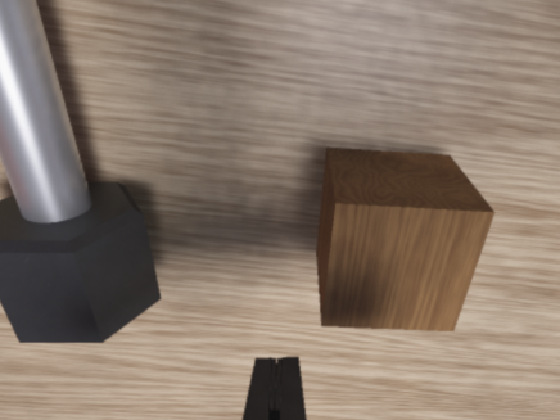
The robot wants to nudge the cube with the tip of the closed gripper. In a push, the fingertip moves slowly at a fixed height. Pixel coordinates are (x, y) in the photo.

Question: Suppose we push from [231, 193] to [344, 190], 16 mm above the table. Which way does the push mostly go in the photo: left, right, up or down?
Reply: right

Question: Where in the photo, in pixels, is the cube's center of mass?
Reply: [388, 236]

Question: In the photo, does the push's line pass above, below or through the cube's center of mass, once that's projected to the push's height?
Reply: Above it

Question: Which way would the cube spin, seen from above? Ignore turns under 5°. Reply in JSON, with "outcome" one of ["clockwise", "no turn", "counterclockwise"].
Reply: {"outcome": "clockwise"}
